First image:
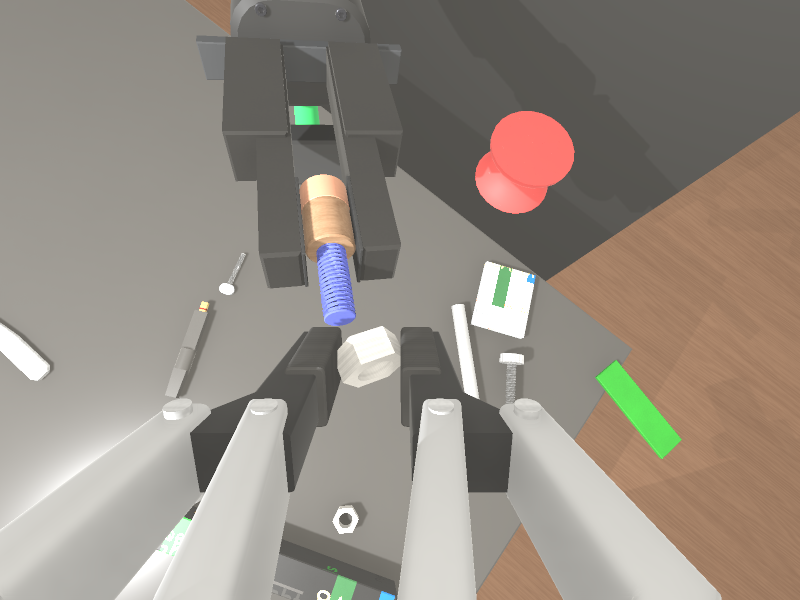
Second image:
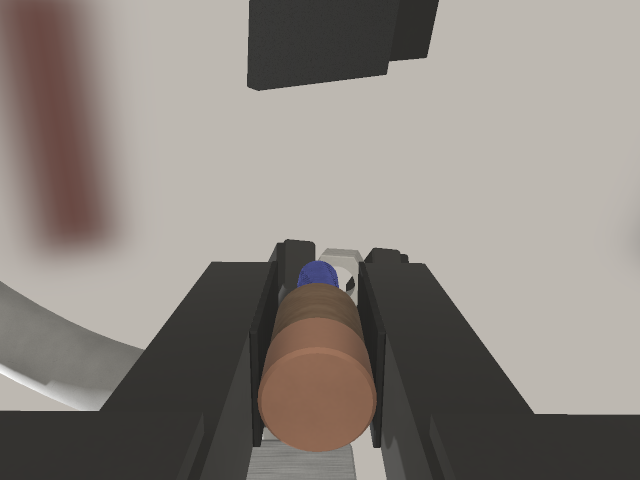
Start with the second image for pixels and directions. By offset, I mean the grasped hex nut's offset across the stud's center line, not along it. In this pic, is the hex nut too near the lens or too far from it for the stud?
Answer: Too far
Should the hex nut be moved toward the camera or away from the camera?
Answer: toward the camera
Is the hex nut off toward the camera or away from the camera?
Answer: away from the camera
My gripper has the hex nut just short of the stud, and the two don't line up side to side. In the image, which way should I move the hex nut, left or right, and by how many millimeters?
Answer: Left, 4.8 mm
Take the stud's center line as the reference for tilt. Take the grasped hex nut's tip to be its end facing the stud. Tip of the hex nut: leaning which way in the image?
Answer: Left
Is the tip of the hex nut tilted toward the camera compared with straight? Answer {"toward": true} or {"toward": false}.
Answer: {"toward": true}
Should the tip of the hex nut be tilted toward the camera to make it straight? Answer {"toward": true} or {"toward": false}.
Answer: {"toward": false}
